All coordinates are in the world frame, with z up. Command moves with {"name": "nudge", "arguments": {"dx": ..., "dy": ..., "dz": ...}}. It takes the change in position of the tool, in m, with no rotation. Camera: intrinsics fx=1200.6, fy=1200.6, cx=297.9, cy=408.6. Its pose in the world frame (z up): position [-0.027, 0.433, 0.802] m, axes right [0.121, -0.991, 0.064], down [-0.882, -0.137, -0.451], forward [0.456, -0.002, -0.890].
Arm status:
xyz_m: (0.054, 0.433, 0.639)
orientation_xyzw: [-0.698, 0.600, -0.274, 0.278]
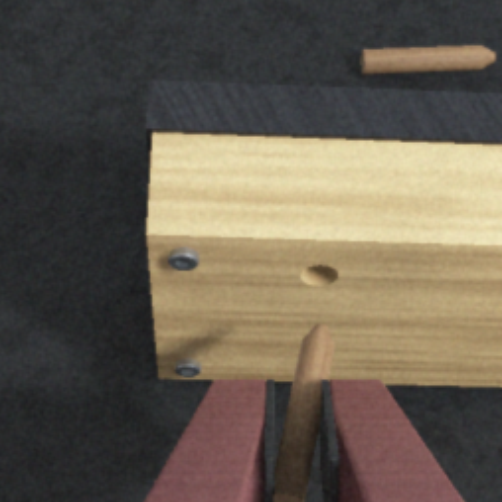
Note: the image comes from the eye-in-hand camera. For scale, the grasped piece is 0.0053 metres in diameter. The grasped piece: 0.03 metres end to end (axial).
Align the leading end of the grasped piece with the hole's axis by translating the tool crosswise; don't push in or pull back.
{"name": "nudge", "arguments": {"dx": 0.000, "dy": 0.000, "dz": 0.000}}
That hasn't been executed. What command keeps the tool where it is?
{"name": "nudge", "arguments": {"dx": 0.000, "dy": 0.000, "dz": 0.000}}
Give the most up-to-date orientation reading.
[-0.698, 0.600, -0.274, 0.278]
